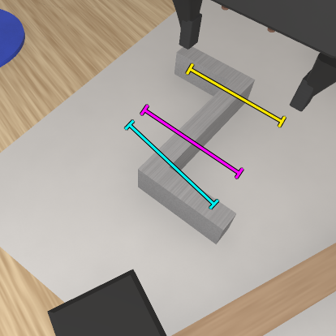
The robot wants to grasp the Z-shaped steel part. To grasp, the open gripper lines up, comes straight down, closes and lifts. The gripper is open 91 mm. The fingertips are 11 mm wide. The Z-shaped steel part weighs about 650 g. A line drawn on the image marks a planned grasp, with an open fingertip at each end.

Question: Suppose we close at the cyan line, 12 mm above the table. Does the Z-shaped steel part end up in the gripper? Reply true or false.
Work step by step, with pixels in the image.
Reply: Open fingertips: [129, 124] and [214, 204]
Way in: a finger hits the Z-shaped steel part at [227, 207].
Answer: false
